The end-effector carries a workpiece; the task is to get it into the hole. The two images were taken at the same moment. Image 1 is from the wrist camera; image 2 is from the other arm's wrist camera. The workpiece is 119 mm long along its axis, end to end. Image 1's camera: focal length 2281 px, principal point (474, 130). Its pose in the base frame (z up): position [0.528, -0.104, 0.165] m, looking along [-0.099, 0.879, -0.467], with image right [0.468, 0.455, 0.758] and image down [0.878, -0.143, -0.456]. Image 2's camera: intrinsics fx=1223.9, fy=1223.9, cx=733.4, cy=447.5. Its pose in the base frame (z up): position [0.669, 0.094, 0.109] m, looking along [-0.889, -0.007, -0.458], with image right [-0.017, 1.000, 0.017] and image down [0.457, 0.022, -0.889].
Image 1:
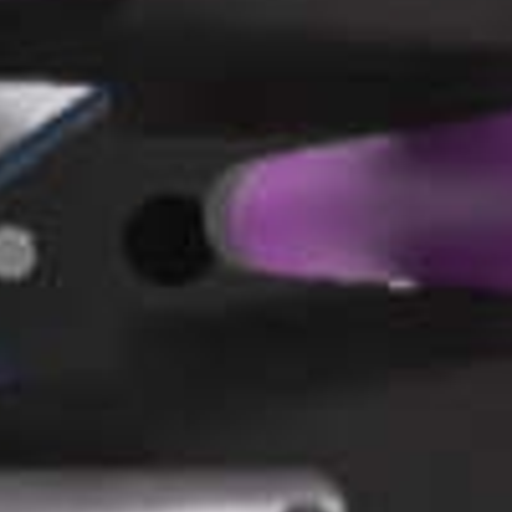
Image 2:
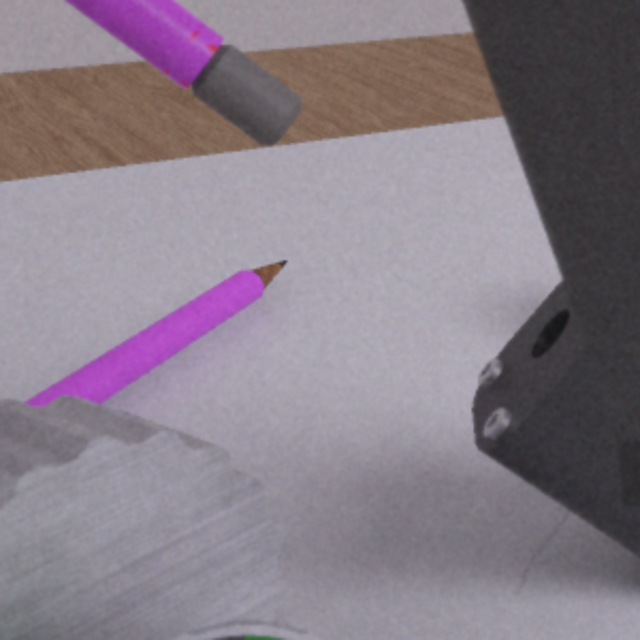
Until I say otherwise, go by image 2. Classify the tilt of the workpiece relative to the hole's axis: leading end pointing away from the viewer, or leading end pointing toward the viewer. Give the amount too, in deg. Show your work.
If it were straight, the workpiece would be seen about 86° from end-on
It's seen about 86° from end-on
Its rear end leans 86 - 86 = 0°
Answer: 0°
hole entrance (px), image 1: (170, 240)
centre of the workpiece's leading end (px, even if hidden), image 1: (257, 216)
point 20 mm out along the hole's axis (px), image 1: (205, 240)
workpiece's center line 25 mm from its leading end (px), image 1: (329, 211)
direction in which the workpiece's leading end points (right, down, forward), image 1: [-0.27, 0.05, 0.96]
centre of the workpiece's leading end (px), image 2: (288, 126)
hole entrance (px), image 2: (550, 333)
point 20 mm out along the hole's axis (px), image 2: (438, 250)
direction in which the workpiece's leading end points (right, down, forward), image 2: [0.71, 0.53, 0.47]
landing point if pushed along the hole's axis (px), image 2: (553, 325)
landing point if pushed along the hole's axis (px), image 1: (169, 221)
